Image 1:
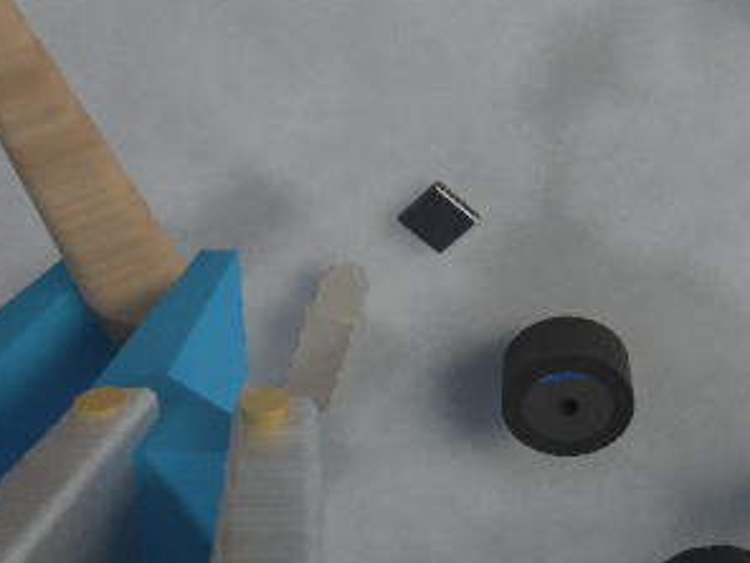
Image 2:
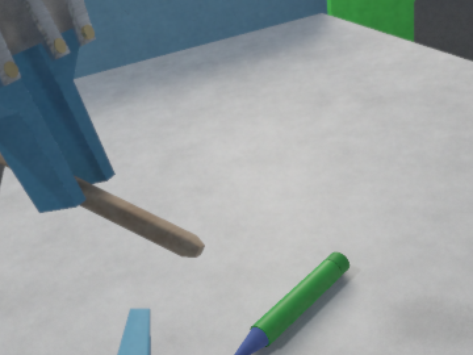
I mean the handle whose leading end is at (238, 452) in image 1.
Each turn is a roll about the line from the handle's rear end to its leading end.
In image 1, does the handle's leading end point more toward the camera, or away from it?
away
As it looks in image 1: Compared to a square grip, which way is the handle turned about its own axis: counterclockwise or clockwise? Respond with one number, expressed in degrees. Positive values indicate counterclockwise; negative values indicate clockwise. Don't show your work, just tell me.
+27
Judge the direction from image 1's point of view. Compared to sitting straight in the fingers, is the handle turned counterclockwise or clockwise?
counterclockwise
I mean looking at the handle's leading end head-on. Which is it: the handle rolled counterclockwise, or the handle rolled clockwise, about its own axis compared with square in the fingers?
clockwise
